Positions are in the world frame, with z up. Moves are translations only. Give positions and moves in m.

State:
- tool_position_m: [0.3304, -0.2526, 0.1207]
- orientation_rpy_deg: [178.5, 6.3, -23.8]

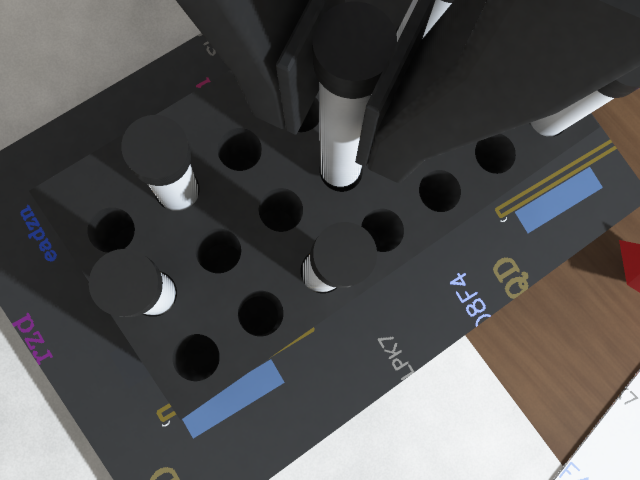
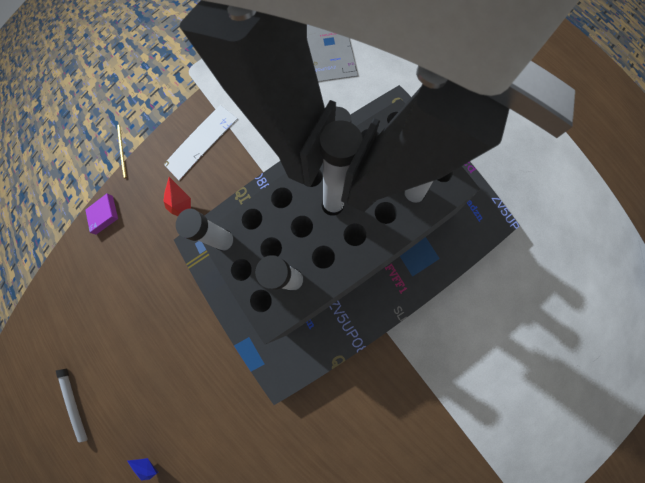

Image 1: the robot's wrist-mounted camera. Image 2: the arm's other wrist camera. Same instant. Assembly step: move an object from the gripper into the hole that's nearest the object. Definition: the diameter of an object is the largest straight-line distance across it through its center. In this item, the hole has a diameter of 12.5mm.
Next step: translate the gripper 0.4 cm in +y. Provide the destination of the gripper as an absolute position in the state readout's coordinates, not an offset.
[0.3304, -0.2486, 0.1207]
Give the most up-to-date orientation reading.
[178.5, 6.3, -23.8]
